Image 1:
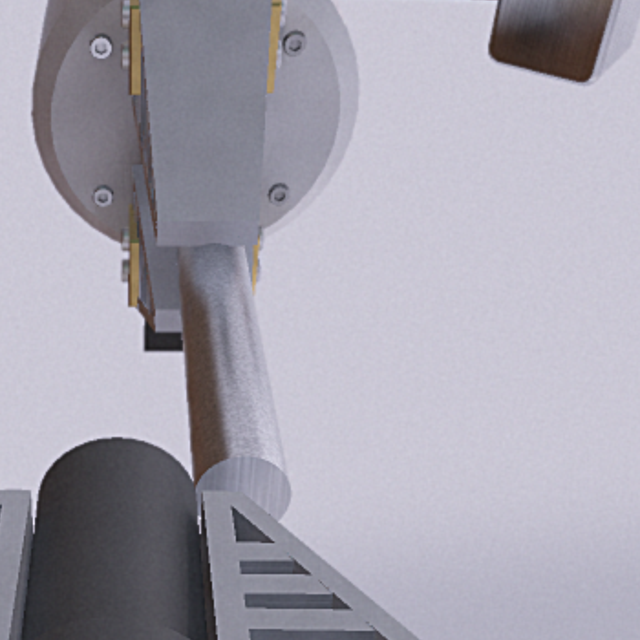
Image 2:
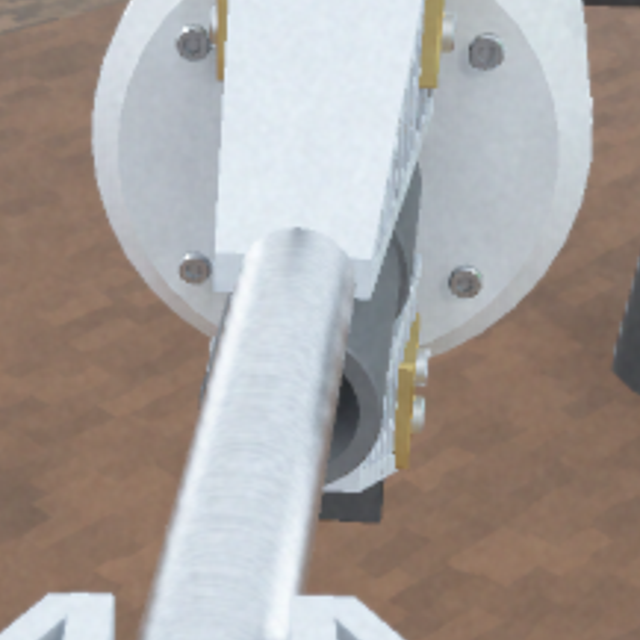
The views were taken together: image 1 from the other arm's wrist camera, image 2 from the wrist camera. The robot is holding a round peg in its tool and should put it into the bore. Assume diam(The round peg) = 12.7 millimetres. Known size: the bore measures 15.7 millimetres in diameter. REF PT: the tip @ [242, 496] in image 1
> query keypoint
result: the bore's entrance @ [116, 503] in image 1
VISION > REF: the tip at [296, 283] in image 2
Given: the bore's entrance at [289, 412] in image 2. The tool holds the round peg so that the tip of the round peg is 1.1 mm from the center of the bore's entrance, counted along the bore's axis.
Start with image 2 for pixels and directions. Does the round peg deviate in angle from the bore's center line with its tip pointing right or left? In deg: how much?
0.0 degrees

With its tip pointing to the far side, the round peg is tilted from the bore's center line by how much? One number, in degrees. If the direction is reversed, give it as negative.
0.0

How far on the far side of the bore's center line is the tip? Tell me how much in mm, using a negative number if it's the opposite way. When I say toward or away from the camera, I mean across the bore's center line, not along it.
-16.3

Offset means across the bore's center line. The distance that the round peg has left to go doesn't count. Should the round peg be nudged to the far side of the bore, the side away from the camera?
Yes
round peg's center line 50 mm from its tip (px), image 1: [219, 323]
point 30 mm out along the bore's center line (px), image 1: [119, 388]
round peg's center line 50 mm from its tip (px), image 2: [240, 538]
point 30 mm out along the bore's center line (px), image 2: [259, 560]
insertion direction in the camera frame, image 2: [0.17, -0.60, 0.78]
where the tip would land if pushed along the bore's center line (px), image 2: [297, 278]
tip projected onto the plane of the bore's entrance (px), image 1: [243, 501]
